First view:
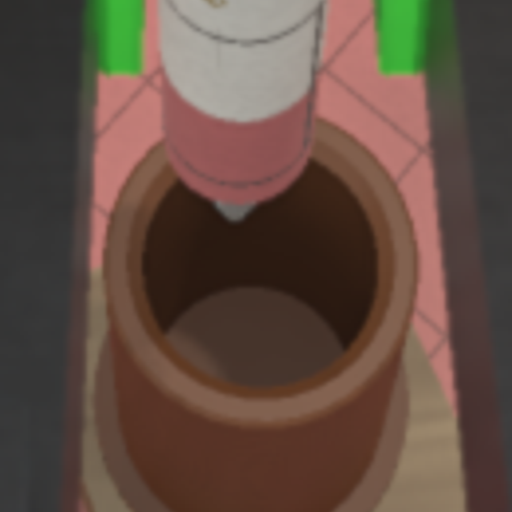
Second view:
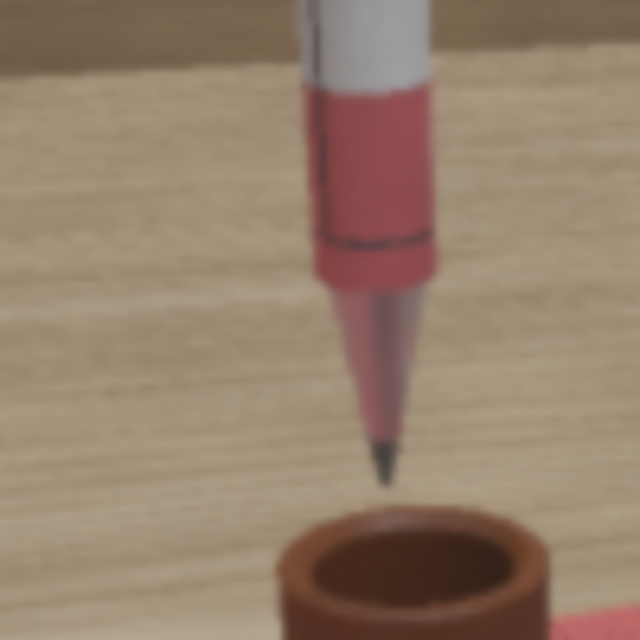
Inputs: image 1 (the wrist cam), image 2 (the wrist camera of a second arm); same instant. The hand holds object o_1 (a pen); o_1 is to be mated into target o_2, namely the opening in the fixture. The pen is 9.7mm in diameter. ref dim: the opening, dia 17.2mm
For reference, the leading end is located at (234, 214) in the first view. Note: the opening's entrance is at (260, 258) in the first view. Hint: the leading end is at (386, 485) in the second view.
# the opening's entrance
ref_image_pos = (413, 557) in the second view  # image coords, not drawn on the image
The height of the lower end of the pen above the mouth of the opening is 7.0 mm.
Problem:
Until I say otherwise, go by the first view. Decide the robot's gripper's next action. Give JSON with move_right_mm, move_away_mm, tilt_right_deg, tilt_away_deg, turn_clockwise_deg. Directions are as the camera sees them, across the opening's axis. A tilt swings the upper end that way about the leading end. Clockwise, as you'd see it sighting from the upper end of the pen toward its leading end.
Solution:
{"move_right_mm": 2.0, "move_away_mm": -0.9, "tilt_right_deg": 0, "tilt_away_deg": 0, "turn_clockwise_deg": 0}
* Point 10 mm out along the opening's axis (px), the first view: (263, 216)
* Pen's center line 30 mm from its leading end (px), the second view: (368, 123)
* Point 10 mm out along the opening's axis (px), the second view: (408, 446)
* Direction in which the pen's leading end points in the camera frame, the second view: [0.00, 0.89, 0.46]
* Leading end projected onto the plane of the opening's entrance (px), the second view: (390, 563)
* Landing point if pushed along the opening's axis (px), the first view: (233, 244)
